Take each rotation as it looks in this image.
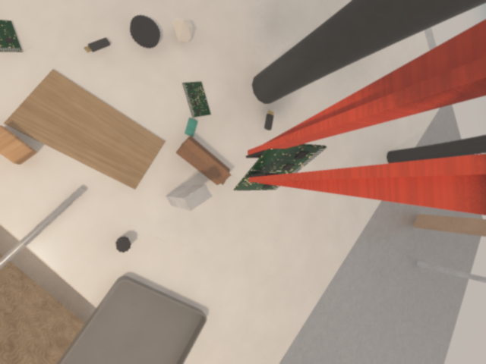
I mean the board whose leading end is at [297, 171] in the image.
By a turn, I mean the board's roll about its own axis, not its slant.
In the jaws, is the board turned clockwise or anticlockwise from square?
anticlockwise
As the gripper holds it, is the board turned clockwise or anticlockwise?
anticlockwise
